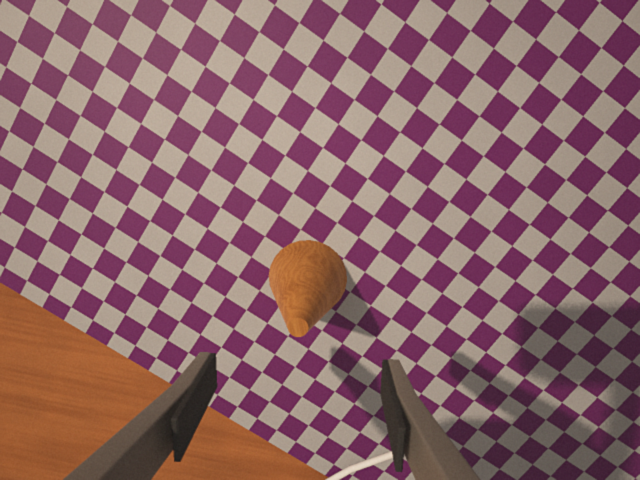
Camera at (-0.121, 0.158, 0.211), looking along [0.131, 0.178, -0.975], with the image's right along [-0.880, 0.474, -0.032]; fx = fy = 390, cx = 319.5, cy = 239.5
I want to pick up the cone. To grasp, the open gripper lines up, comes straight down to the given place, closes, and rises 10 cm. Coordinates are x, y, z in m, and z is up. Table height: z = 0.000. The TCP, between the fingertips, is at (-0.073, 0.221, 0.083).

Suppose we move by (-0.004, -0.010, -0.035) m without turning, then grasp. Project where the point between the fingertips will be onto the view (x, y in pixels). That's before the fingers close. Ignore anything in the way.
(302, 309)

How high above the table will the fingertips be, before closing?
0.048 m

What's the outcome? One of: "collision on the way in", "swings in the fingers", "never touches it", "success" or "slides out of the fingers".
success

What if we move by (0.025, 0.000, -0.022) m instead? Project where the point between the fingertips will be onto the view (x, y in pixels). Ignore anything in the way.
(252, 369)

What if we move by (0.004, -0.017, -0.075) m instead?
(288, 275)
